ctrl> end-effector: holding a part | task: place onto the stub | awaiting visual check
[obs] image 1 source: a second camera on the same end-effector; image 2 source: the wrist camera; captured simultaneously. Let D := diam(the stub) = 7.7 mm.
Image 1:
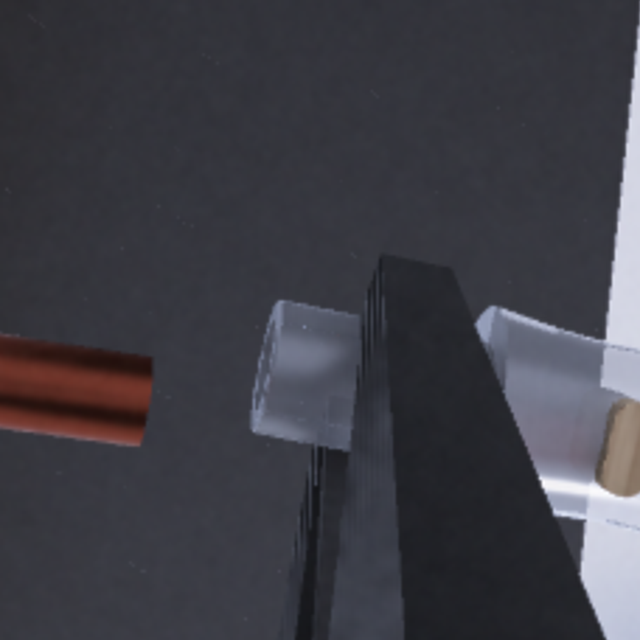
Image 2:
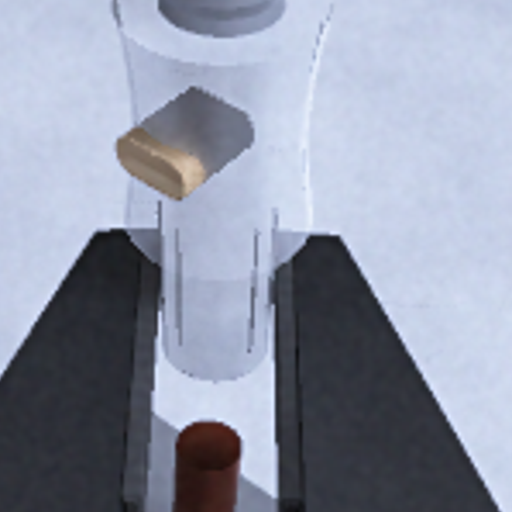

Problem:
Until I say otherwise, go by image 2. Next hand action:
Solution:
Swing the part's back end 2° right and 6° farther from the camera, pivoting on its leading end. Shift the part 6.3 mm closer to the camera. Then push it straight on.
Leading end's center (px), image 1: (264, 365)
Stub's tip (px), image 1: (144, 401)
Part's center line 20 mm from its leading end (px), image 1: (479, 408)
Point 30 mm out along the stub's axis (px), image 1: (479, 449)
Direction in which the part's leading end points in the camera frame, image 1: [-0.97, -0.19, -0.15]
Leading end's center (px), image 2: (215, 340)
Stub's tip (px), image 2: (209, 445)
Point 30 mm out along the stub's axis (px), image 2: (225, 238)
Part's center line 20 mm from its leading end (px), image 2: (218, 207)
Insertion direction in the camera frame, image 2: [-0.04, 0.77, 0.64]
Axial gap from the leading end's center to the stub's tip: 10.4 mm
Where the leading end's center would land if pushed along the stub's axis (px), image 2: (210, 404)
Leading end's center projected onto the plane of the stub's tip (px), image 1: (147, 347)

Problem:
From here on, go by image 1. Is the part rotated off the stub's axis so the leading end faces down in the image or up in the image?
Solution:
Up

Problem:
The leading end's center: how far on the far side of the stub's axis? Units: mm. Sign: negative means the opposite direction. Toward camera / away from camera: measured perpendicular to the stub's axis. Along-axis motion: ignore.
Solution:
4.3

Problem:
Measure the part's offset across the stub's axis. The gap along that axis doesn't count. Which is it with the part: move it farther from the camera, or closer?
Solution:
Move it closer to the camera, 4.3 mm.

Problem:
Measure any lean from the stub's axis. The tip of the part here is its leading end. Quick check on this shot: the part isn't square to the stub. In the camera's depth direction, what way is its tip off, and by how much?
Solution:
Away from the camera, 6°

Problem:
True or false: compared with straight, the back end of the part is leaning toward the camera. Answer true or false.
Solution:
true
